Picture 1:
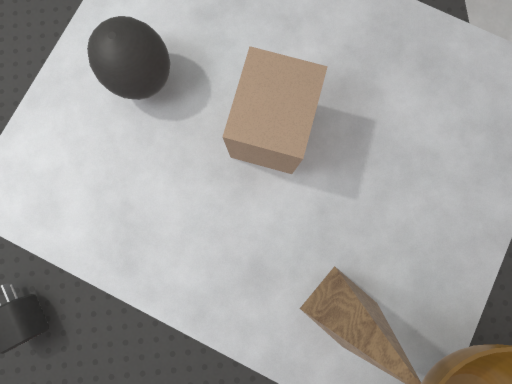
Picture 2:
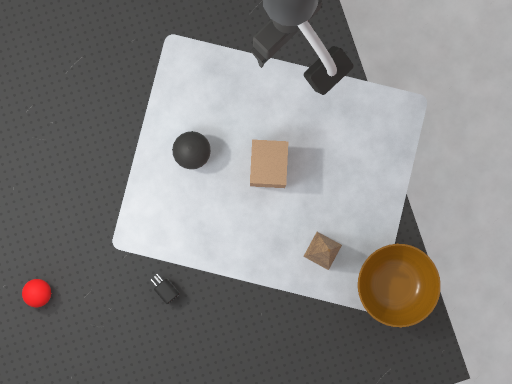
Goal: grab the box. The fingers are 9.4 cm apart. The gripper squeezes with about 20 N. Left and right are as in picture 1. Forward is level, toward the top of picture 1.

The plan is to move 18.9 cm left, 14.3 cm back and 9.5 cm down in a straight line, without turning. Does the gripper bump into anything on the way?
No.
